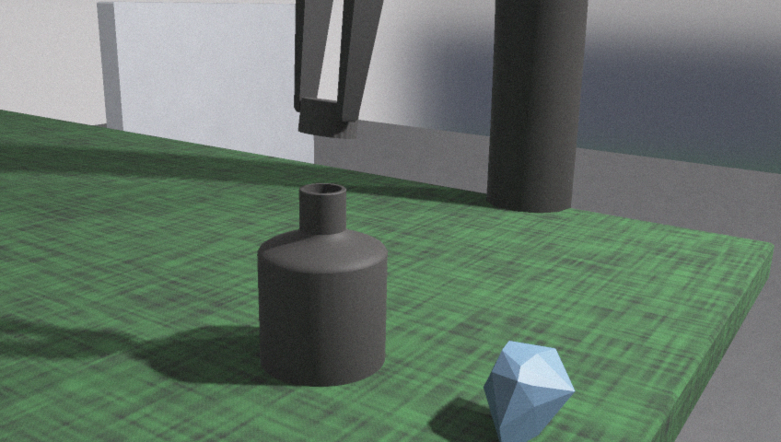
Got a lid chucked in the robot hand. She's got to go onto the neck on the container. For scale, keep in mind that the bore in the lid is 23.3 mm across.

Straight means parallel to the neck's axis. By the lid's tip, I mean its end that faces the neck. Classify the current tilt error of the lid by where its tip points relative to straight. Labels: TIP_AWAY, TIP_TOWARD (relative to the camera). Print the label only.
TIP_TOWARD
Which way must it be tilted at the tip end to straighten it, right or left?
right
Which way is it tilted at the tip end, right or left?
left
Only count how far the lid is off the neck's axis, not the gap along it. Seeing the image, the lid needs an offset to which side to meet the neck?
The left
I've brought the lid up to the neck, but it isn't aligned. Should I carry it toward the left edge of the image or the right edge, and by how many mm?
The left edge, 2.1 mm
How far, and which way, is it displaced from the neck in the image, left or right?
2.1 mm right
